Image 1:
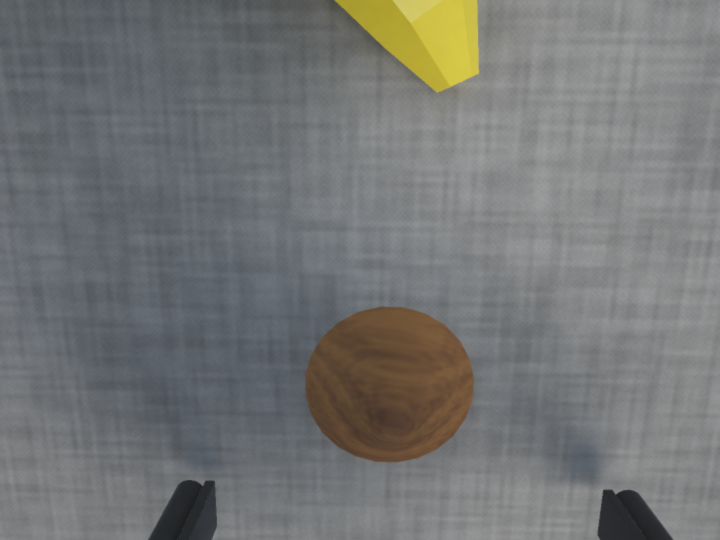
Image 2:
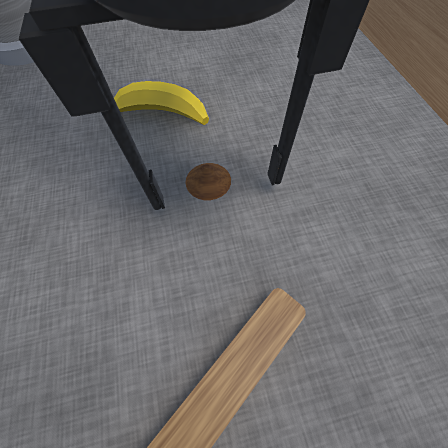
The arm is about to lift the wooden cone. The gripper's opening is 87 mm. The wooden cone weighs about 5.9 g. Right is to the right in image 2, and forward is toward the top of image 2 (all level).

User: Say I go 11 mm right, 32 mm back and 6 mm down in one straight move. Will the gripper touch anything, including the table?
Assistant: No
